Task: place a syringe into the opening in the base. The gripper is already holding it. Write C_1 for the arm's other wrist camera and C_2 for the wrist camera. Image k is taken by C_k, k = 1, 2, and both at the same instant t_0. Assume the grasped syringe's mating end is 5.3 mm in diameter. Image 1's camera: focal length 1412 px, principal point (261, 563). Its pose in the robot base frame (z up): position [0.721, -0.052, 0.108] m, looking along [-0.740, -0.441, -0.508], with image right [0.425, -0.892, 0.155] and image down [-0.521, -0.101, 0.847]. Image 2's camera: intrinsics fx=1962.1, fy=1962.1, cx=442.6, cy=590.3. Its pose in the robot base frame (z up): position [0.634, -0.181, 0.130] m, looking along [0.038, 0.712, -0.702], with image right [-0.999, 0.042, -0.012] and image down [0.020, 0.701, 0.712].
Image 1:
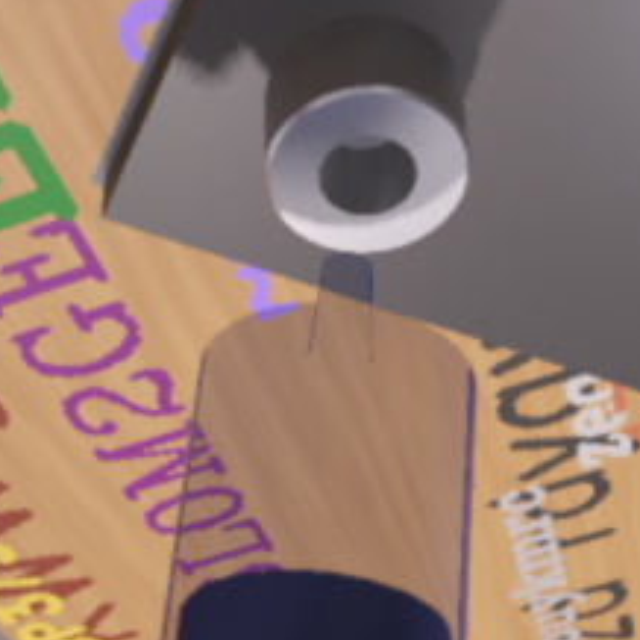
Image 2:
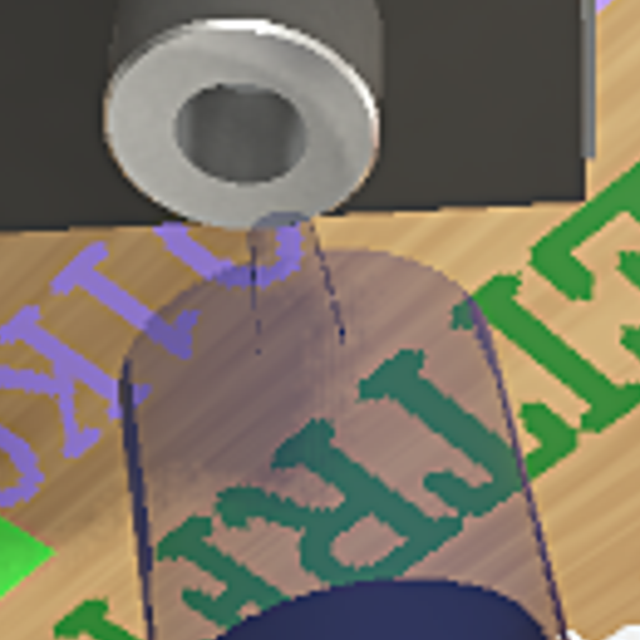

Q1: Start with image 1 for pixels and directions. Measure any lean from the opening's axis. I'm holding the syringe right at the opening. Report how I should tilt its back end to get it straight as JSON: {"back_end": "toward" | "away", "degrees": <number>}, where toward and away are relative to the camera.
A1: {"back_end": "toward", "degrees": 8}
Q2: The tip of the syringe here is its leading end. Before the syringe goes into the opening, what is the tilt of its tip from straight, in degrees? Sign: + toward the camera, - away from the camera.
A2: +8°
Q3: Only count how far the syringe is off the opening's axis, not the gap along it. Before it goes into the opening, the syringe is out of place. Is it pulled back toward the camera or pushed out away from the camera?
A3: Pushed out
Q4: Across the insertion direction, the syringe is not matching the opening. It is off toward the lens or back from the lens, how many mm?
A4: Back from the lens, 2 mm.
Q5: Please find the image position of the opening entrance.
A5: (367, 177)
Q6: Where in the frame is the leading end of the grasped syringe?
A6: (347, 266)
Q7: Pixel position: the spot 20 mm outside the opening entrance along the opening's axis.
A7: (378, 346)
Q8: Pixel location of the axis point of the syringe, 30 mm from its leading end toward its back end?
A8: (318, 585)
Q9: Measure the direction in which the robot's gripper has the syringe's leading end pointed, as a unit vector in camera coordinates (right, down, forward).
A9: [0.10, -0.89, 0.44]
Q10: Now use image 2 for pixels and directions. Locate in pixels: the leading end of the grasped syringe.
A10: (281, 235)
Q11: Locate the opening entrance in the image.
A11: (241, 134)
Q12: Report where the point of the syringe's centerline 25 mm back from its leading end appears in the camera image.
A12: (341, 555)
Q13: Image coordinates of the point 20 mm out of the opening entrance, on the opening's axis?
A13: (221, 366)
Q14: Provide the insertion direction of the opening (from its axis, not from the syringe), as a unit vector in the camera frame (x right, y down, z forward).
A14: [0.00, -0.82, 0.57]
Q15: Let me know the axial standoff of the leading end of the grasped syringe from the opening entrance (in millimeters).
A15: 9 mm
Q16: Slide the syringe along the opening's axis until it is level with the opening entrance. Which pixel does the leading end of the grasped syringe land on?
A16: (287, 141)
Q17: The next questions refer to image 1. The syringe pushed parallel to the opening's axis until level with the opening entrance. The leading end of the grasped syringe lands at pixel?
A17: (344, 198)
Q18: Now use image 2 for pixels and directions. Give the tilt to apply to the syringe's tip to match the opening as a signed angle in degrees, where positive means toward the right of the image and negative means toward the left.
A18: +10°
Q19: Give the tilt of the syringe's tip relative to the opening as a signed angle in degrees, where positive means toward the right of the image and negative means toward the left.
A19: -10°
